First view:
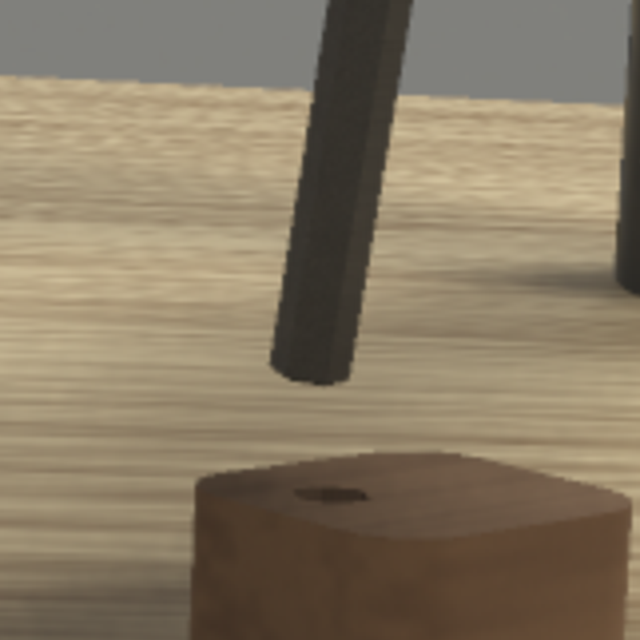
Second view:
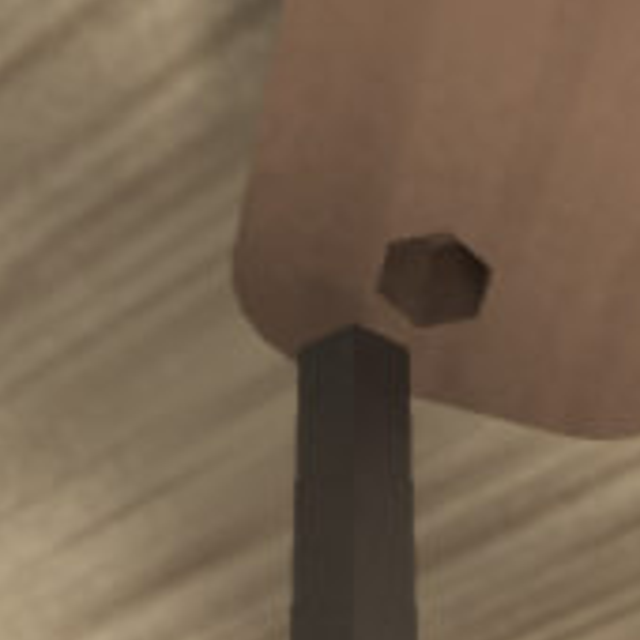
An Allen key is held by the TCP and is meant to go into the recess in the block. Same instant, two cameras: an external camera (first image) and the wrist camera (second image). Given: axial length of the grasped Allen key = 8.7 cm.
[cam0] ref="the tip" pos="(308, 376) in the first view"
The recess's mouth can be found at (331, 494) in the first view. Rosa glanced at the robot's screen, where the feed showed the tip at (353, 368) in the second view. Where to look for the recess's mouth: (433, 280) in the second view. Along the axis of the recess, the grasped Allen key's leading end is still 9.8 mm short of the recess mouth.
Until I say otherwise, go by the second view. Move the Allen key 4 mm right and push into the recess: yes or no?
No. Tilt the Allen key's back end 7.6° left, pivoting on its tip. Roll it 12.2° clockwise, as seen from its back end. Then make that move, and guide it straight in.
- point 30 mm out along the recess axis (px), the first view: (347, 148)
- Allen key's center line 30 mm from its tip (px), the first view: (364, 35)
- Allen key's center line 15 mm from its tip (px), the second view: (353, 552)
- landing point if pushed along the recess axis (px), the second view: (376, 265)
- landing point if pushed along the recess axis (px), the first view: (303, 487)
